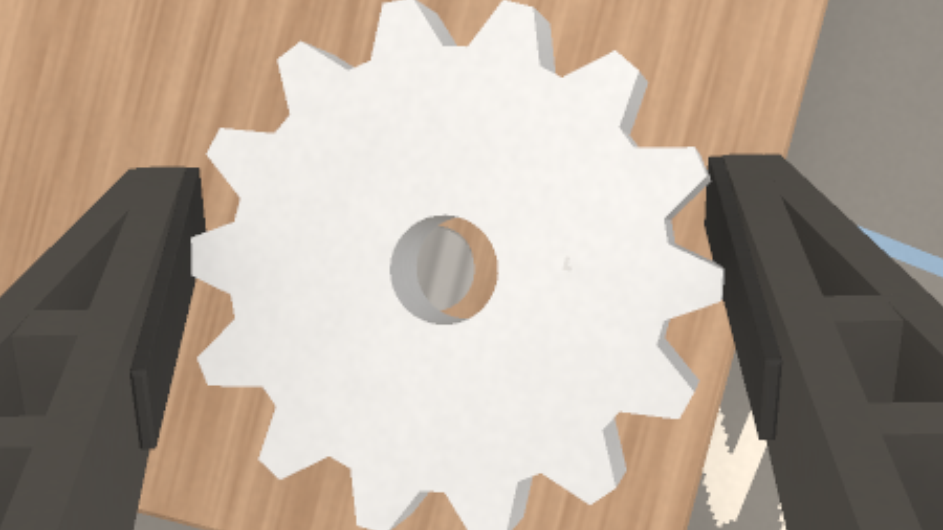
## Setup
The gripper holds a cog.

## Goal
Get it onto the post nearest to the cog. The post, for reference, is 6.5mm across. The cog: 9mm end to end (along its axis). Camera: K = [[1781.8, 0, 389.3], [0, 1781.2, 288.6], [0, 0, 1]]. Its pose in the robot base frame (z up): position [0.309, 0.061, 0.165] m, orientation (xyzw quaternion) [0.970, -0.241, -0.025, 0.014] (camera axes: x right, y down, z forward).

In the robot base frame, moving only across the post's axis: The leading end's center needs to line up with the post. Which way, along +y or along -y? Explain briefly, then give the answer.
Move right ≈ -2.6 mm, along [0.88, -0.47, 0.00]
Move down in the image ≈ 0.5 mm, along [-0.47, -0.88, 0.00]
y: -2.6 × -0.47 + 0.5 × -0.88 = 0.8 mm
Answer: +y
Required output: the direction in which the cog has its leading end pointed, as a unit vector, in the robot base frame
[0.14, -0.09, -0.99]
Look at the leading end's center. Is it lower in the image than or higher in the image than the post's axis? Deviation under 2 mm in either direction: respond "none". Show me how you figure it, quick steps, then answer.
Leading end at (466, 267), post at (432, 269)
Gap along the axis ≈ 14.8 mm
Pushed straight on, it lands at (466, 262)
Its miss has a component of 6.8 px up in the image
Scale that way ≈ 13.03 px/mm
Offset = 6.8 / 13.03 = 0.5 mm
Answer: none
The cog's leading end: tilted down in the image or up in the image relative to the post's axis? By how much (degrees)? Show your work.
Leading end at (466, 267)
10 mm back along its center line: (440, 270)
If it were straight, that would be at (466, 271)
The difference has a component of 1.4 px up in the image
At about 15.9 px/mm, that's 1.4 / 15.9 = 0.1 mm
Its back end leans asin(0.1 / 10) = 1° that way, so its leading end points down in the image
Answer: 1° down
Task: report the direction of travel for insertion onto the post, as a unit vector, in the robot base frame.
[0.00, 0.00, -1.00]
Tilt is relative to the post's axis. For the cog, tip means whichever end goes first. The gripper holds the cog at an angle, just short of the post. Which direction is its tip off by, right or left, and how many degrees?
Right, 10 degrees
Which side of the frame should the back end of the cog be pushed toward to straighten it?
Right
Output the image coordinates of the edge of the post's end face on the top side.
(432, 227)
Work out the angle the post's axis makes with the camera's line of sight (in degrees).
2
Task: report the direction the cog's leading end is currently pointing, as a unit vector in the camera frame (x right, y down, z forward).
[0.21, -0.03, 0.98]
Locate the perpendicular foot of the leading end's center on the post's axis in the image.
(428, 275)
